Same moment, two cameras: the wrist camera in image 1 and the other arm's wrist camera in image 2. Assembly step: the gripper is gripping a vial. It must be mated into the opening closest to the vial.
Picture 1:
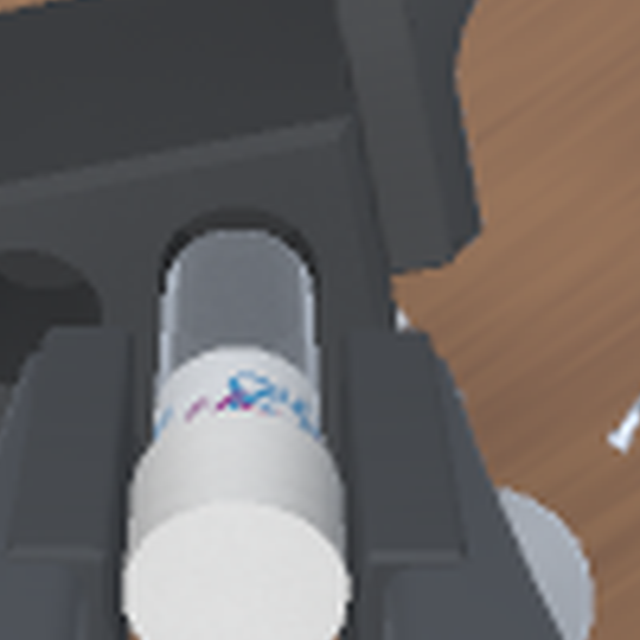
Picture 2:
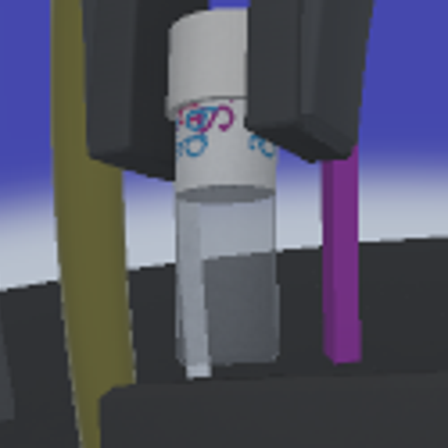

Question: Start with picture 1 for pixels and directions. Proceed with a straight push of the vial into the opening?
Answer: Yes. It's lined up and straight, so slide it straight in.

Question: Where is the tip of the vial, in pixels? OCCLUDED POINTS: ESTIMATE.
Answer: (238, 289)

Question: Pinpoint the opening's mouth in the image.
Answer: (238, 279)

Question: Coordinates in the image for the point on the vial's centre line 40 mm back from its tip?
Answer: (236, 567)

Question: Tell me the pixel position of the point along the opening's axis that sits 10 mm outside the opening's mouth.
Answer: (238, 336)

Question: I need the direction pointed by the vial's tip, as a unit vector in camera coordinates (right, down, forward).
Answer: [0.01, -0.54, 0.84]

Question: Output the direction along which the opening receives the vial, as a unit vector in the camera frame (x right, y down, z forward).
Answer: [0.01, -0.54, 0.84]

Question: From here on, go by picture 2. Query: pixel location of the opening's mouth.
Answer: (228, 378)

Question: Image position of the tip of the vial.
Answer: (227, 363)

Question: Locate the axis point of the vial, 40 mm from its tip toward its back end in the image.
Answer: (228, 53)

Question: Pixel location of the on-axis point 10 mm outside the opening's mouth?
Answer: (226, 297)

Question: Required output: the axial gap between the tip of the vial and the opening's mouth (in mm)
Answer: 2 mm

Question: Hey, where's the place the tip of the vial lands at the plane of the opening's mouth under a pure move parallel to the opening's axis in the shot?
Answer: (228, 378)

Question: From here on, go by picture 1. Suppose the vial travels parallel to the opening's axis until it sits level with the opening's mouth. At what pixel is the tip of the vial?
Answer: (238, 279)
